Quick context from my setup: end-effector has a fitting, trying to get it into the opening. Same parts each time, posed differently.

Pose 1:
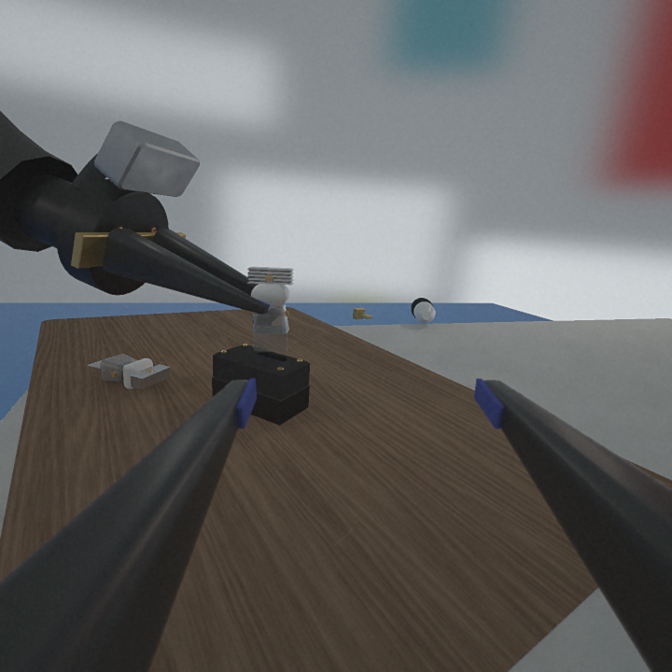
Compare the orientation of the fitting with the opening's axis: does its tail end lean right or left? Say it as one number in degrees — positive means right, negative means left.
-2
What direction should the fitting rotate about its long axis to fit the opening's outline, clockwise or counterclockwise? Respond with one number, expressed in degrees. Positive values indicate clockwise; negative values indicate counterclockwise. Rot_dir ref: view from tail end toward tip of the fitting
+28
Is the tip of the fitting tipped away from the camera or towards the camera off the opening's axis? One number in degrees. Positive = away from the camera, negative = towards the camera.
-2
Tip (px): (271,350)

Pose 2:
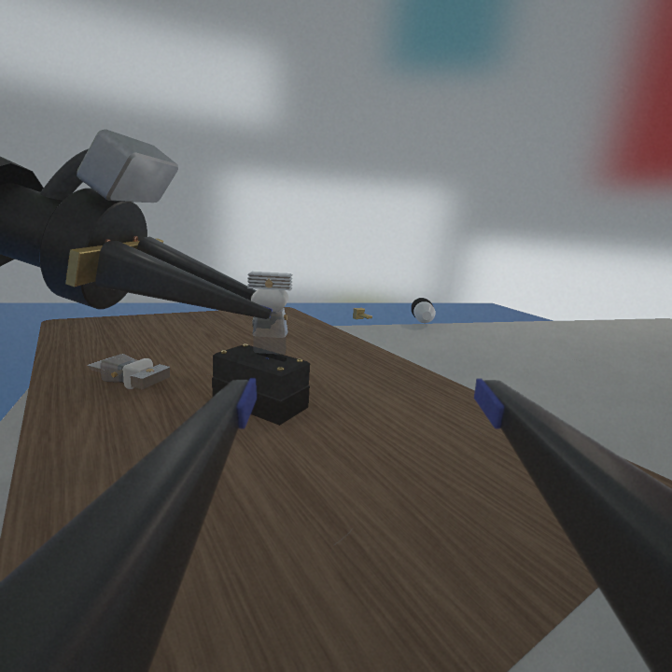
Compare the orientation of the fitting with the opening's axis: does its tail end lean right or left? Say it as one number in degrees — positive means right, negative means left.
-2
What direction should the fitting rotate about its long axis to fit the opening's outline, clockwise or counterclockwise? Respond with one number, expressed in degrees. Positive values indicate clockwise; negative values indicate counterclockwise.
+28
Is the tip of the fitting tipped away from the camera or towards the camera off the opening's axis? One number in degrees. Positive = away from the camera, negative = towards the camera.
+1
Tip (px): (270,352)

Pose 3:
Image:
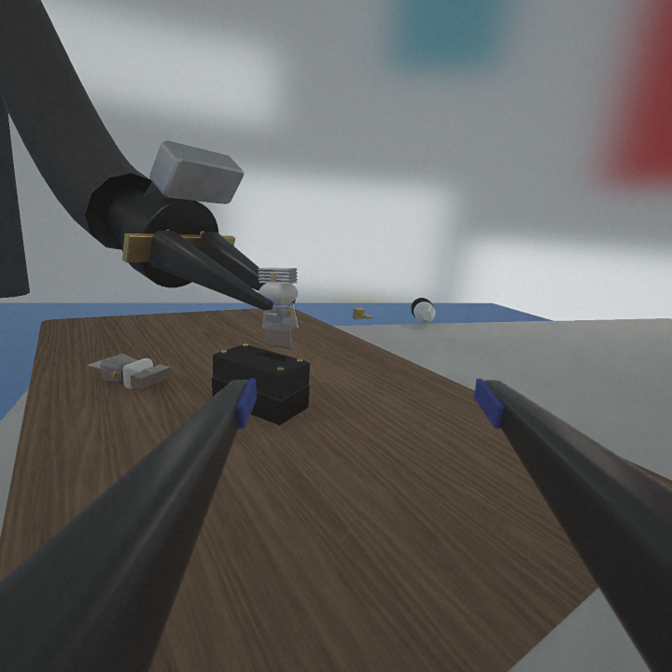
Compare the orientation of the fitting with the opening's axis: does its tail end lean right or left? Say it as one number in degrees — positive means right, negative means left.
-5
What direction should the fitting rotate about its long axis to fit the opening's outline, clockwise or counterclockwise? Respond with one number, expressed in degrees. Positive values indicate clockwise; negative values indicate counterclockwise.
-4
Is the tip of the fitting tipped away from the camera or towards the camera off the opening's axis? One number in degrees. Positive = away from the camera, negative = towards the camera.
-4
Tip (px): (281,346)

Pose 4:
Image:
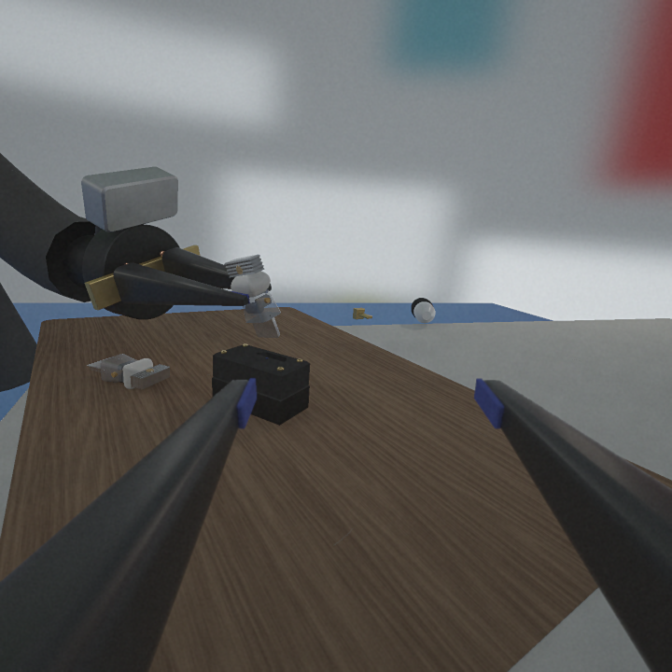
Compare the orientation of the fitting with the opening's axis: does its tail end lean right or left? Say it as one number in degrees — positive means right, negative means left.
-21
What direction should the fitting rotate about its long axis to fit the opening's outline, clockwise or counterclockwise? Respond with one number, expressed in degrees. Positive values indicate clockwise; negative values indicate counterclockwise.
-9
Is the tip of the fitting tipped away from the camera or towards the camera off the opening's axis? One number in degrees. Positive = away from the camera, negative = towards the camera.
+2
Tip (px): (270,336)
